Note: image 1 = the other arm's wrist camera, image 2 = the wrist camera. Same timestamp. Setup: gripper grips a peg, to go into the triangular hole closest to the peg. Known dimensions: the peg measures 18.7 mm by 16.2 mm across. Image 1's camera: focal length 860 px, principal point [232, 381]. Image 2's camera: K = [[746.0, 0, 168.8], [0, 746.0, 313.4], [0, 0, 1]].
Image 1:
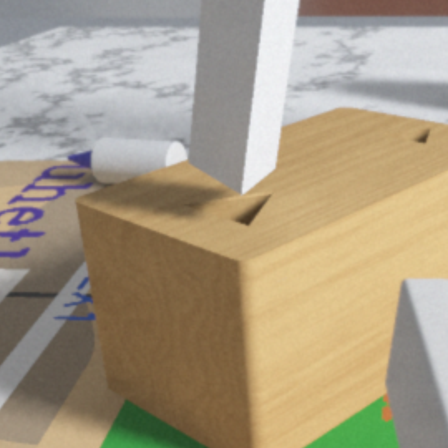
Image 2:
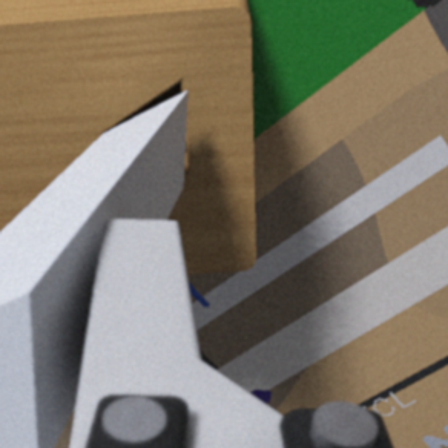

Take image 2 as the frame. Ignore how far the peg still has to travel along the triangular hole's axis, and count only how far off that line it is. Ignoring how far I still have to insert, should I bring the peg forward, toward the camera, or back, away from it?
I should bring it back.
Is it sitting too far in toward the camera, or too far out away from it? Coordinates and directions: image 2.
Too far in toward the camera
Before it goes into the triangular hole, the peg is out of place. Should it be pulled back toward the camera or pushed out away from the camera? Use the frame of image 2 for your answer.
Pushed out
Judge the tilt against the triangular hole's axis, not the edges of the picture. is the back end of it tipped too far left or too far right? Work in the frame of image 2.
left
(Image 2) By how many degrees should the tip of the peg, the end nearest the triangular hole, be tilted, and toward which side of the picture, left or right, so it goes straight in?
7.9° to the left
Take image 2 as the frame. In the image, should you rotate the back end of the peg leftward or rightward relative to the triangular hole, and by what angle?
Rightward, 7.9°
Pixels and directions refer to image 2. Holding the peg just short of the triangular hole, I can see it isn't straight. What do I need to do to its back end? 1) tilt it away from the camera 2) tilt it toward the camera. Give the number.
1
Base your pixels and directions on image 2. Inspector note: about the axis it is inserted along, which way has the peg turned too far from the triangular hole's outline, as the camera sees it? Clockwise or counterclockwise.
clockwise
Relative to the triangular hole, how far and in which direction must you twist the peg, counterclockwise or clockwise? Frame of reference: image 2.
Twist it 6.2° counterclockwise.
